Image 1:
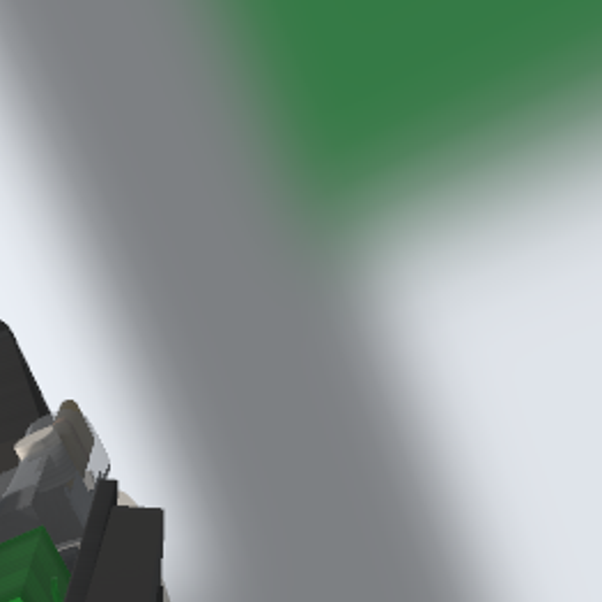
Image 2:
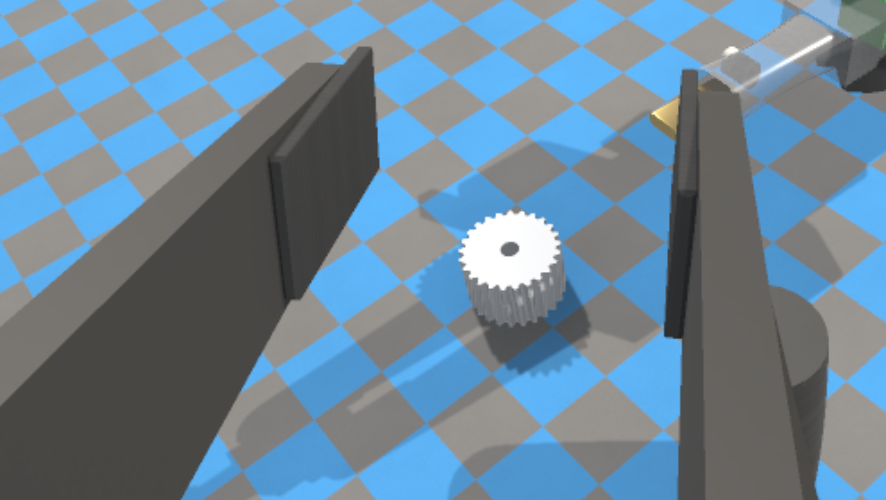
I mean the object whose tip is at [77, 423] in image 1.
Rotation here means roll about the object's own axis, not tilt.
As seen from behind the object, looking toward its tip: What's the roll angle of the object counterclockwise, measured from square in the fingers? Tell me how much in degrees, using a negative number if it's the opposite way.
29
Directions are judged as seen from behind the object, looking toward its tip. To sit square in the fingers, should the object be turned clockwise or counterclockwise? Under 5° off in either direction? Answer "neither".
clockwise
